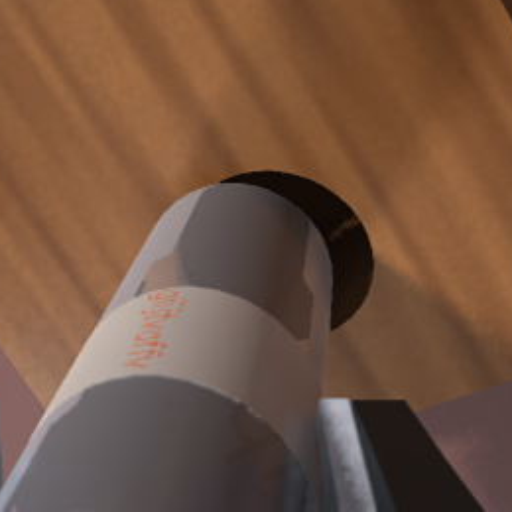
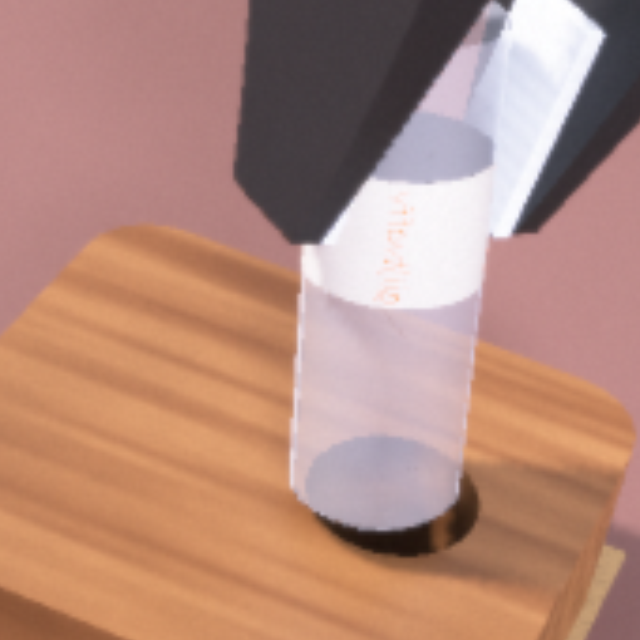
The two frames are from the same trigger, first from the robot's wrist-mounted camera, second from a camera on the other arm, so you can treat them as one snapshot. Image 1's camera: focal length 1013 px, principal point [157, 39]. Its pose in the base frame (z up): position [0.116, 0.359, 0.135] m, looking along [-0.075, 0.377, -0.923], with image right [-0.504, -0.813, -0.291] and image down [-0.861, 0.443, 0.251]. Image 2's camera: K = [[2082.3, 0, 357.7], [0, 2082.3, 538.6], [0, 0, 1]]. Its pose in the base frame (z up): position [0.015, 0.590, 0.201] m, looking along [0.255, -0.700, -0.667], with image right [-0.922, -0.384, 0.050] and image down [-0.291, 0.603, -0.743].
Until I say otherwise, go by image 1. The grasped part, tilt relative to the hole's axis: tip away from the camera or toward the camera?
Away

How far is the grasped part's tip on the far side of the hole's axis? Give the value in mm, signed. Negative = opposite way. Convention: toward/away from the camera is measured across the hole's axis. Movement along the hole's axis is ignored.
1.1

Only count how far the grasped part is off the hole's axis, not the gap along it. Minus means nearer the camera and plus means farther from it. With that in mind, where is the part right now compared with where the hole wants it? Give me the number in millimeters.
+1.1 mm

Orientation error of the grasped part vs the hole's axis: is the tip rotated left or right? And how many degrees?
0°

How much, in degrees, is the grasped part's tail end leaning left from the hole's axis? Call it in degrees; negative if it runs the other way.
0
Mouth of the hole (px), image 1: [274, 258]
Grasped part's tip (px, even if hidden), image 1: [237, 271]
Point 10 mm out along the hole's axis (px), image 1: [261, 309]
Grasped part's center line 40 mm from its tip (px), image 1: [175, 476]
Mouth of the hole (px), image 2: [392, 494]
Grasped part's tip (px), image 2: [373, 487]
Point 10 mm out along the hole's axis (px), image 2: [405, 434]
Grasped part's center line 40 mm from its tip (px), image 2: [399, 187]
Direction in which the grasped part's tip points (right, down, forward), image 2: [-0.07, 0.83, 0.55]
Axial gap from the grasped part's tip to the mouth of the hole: 2.9 mm
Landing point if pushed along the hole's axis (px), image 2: [370, 505]
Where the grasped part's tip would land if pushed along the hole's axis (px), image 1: [241, 257]
